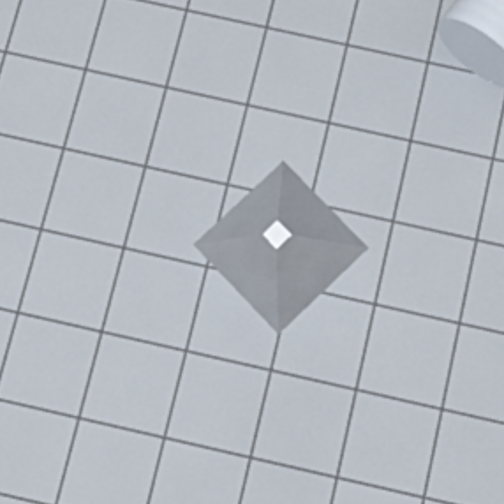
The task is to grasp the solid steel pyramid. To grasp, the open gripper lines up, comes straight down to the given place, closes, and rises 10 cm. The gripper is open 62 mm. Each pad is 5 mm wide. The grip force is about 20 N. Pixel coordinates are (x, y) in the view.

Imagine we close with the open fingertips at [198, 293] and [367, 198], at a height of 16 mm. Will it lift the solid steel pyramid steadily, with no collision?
No
